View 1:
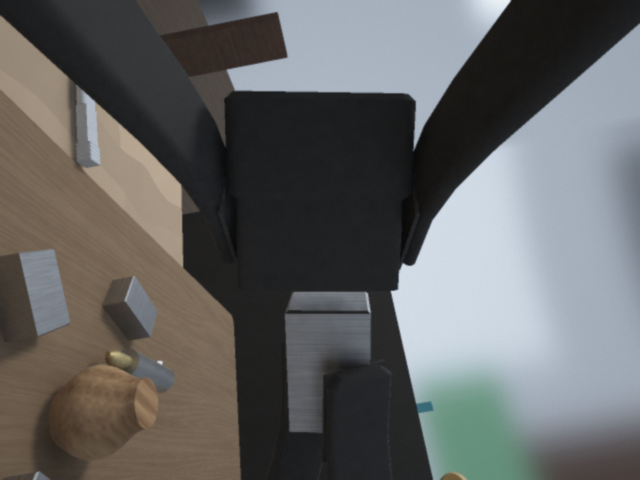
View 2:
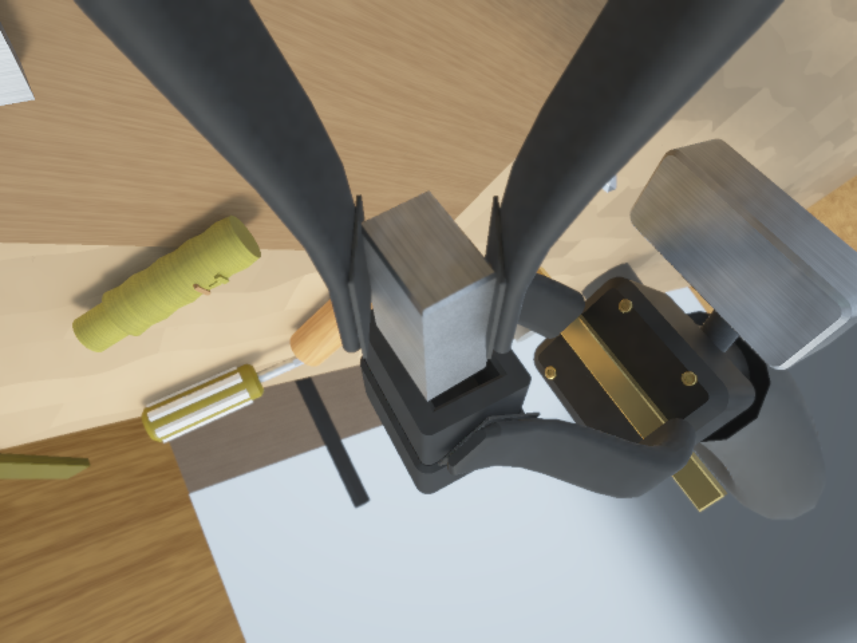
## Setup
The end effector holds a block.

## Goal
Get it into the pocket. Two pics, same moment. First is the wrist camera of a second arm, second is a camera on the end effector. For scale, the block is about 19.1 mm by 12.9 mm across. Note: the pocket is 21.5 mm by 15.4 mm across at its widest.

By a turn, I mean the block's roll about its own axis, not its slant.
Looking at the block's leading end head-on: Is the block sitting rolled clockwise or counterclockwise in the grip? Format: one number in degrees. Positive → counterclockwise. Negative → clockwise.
-32
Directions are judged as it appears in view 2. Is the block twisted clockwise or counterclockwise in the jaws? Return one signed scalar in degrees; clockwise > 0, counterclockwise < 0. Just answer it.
-32
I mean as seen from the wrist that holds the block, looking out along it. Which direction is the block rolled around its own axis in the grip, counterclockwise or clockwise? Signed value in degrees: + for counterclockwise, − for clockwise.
+32
